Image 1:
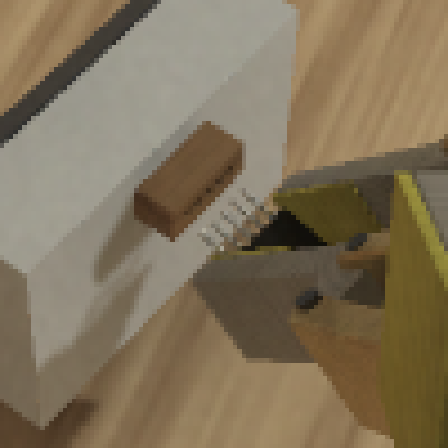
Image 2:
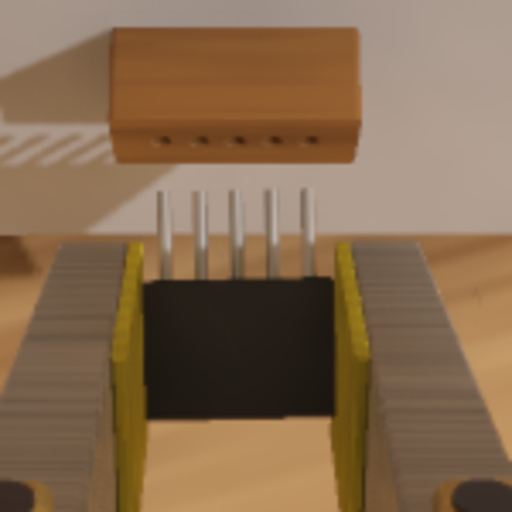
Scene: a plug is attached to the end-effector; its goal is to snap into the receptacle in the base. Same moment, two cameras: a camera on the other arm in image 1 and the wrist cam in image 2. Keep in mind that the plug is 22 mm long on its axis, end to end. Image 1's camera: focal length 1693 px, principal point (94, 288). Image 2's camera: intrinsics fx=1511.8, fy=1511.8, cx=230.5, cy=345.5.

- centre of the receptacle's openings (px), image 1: (208, 192)

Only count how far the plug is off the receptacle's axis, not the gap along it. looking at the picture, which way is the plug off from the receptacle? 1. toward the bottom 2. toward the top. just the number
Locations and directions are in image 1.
1

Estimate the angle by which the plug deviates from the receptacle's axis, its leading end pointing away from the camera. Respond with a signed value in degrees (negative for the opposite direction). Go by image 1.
-17

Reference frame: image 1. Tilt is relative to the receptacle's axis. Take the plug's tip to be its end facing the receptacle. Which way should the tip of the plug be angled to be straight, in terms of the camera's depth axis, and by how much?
Away from the camera, 17°
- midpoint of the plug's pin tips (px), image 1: (221, 211)
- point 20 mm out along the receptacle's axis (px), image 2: (235, 339)

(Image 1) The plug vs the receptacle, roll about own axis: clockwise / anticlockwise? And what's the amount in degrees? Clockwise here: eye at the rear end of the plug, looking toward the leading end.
0°

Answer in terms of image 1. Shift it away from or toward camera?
Toward

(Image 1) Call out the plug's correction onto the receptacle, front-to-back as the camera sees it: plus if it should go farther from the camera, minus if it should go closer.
-3 mm
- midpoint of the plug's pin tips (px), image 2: (235, 190)
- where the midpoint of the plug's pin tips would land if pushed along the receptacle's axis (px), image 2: (235, 158)
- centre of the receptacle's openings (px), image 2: (234, 141)

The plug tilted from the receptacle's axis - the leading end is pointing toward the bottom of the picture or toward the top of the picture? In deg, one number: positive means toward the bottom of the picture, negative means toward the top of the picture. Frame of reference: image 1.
-9

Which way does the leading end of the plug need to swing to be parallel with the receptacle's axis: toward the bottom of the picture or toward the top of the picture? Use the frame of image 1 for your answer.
down
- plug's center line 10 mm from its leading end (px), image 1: (258, 243)
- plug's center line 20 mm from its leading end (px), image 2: (240, 395)
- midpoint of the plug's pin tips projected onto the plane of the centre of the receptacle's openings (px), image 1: (208, 203)
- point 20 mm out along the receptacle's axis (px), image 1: (289, 241)
